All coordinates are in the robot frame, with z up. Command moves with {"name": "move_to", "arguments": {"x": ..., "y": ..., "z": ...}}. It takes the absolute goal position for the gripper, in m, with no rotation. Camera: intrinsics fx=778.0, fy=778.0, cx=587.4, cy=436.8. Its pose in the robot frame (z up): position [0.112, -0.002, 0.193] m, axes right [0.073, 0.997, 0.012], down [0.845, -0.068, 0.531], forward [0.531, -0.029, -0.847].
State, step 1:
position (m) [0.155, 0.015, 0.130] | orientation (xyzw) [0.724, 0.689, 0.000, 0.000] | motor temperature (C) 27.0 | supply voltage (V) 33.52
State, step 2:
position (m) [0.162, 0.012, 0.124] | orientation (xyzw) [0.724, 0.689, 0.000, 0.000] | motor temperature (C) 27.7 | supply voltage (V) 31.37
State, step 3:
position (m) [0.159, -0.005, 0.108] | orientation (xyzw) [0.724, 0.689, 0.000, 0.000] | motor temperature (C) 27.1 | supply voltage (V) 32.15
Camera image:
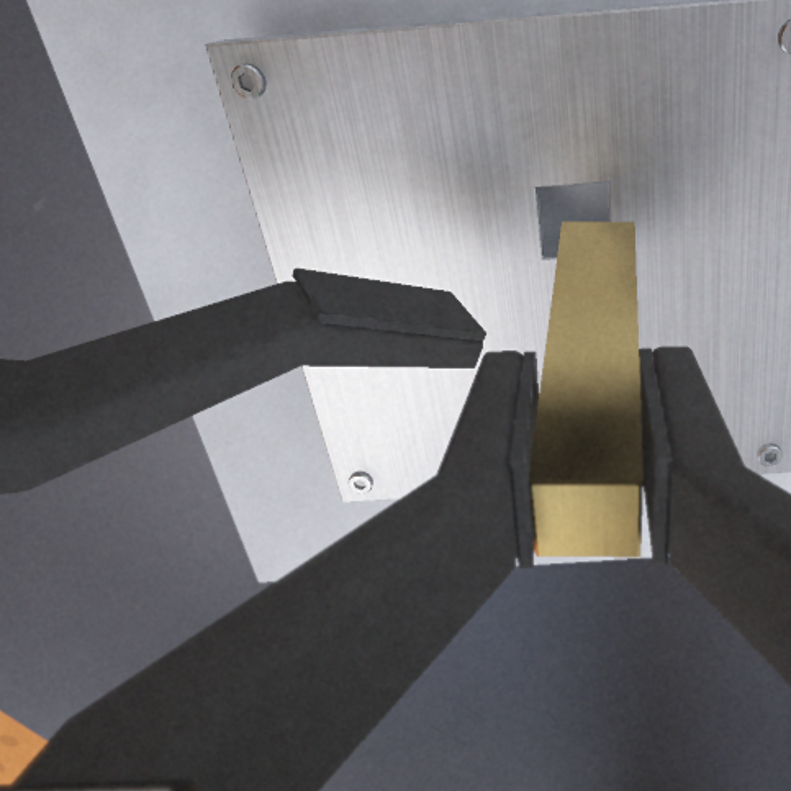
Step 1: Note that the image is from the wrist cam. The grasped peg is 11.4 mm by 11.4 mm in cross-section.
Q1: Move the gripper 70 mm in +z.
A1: {"name": "move_to", "arguments": {"x": 0.159, "y": -0.005, "z": 0.178}}

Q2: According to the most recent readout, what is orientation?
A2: [0.724, 0.689, 0.000, 0.000]
